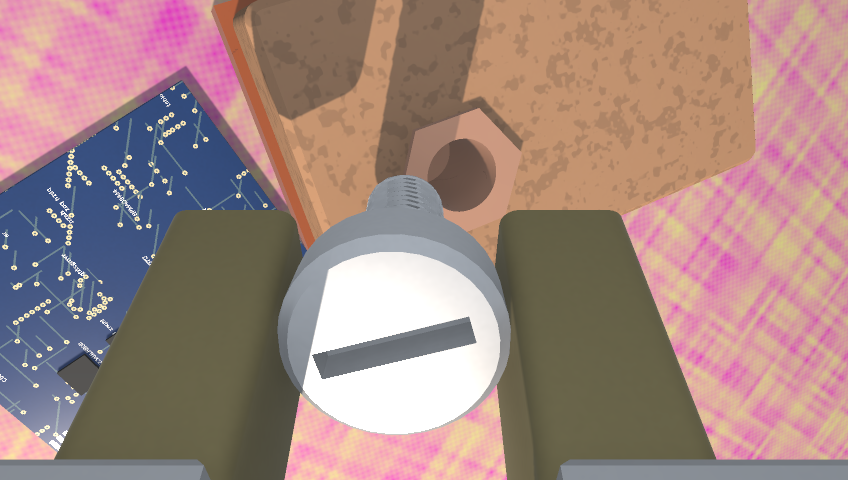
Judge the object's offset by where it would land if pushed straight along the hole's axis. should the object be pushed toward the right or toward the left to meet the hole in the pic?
toward the right
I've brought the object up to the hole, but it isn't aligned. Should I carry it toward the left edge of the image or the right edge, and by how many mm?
The right edge, 11.1 mm
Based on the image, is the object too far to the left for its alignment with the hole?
Yes
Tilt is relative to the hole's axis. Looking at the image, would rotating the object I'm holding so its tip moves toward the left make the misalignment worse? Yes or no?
No
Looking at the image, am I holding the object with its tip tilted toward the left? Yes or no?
No
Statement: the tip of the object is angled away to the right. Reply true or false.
true
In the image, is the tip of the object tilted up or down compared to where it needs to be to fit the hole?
up
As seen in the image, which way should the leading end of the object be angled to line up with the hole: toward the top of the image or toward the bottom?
bottom
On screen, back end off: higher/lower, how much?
Lower, 4°
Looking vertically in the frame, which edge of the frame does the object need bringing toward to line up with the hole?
The top edge
